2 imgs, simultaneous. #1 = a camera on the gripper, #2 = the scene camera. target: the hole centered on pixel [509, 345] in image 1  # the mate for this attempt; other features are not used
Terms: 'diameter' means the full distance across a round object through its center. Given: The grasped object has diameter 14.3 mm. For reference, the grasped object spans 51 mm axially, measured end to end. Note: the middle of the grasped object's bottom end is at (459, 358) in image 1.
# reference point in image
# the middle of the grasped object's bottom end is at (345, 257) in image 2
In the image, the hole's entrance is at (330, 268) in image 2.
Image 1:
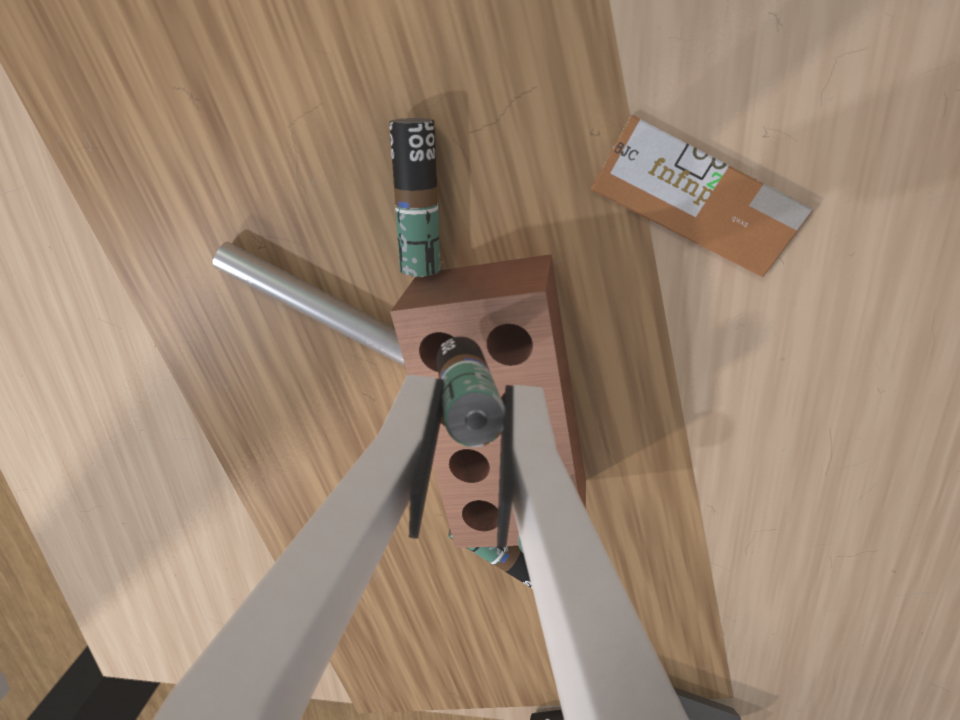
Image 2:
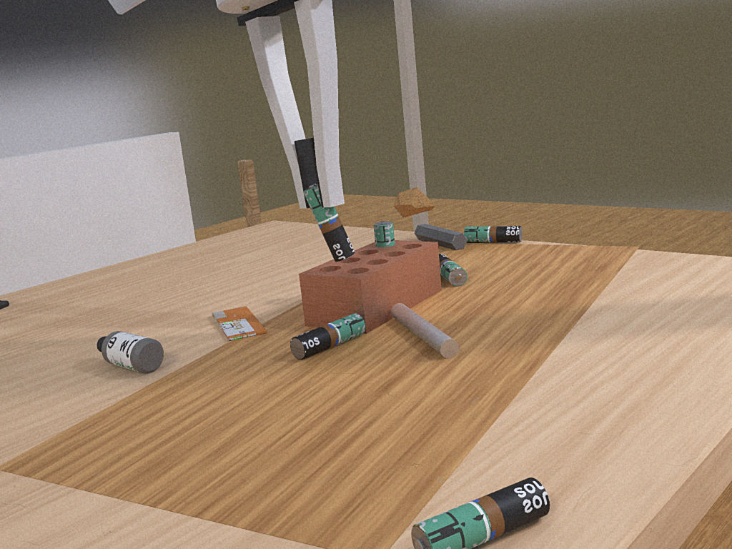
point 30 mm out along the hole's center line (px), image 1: (497, 392)
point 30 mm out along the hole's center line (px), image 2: (325, 224)
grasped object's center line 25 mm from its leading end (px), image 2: (329, 222)
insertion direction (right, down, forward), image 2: [0.10, 0.96, 0.25]
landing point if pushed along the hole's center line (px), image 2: (346, 270)
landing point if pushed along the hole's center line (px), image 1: (464, 346)
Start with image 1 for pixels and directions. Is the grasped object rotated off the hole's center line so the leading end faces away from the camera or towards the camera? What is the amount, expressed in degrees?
15° away
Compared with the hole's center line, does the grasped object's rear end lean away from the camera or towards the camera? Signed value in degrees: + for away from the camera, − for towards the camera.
-15
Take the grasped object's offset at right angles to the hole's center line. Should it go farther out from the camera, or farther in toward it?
Farther in toward the camera, 5.3 mm.
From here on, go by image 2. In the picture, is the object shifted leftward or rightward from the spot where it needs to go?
It's shifted rightward.
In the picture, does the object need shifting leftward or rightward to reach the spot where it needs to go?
It needs shifting leftward.
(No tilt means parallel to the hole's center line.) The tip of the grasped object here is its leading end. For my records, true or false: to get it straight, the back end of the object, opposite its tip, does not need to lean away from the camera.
True
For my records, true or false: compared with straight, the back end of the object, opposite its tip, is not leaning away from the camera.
False
